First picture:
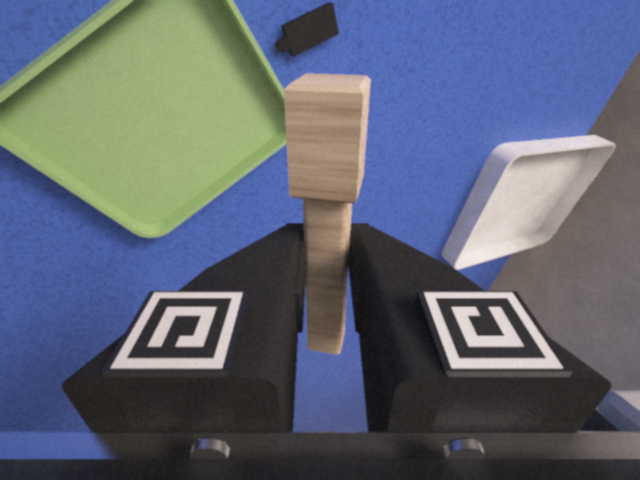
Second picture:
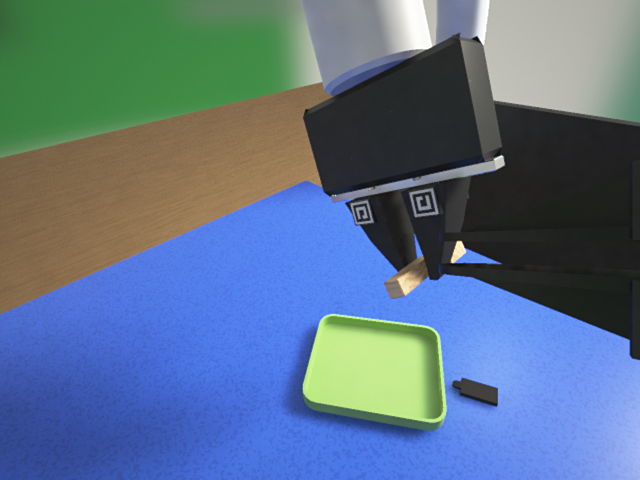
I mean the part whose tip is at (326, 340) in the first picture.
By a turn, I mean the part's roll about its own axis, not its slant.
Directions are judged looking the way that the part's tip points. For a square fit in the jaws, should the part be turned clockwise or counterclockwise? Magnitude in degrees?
Counterclockwise, 12°
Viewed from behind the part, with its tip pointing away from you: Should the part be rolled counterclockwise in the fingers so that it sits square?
Yes
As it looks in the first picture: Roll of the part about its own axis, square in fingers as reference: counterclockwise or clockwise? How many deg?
Clockwise, 12°
